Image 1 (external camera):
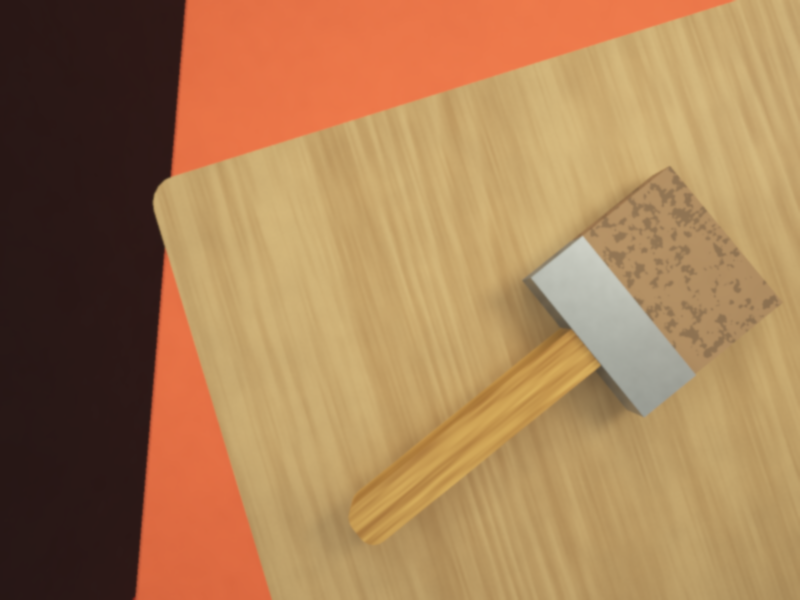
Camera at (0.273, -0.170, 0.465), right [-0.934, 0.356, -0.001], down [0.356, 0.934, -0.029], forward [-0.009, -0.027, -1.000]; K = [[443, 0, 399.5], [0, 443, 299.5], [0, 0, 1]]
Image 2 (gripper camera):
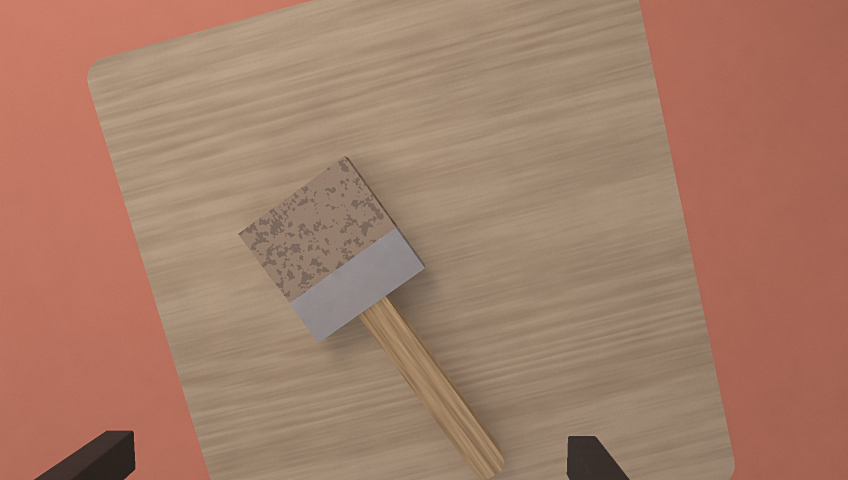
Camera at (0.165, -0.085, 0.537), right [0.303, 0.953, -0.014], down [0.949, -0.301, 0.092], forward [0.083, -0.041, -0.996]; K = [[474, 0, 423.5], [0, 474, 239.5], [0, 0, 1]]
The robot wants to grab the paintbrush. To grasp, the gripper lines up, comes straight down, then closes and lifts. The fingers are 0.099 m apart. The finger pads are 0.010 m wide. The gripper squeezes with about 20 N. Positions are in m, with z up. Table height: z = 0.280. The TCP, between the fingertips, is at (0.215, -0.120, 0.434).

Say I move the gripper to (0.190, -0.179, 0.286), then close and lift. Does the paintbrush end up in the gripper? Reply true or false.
false

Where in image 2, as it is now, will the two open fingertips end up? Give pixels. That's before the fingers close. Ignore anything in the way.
(187, 294) and (370, 295)

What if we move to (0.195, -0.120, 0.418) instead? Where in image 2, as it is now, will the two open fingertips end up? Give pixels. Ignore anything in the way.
(143, 348) and (526, 352)

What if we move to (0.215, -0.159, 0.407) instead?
(67, 439) and (409, 443)

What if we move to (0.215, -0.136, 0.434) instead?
(70, 472) and (499, 478)

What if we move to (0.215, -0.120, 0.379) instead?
(233, 366) and (521, 368)
